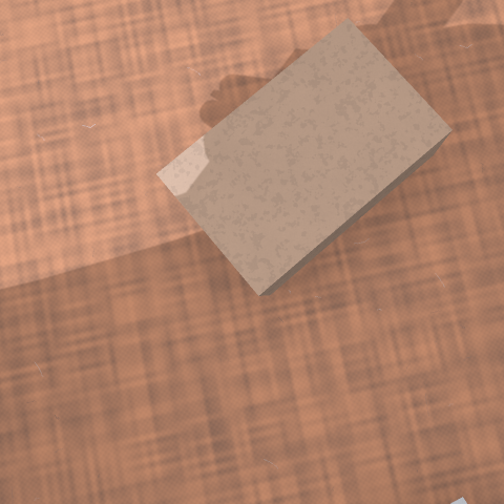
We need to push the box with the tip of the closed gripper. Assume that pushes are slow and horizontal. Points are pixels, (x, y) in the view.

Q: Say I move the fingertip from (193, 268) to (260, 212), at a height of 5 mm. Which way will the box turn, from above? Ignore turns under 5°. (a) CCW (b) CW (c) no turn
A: c
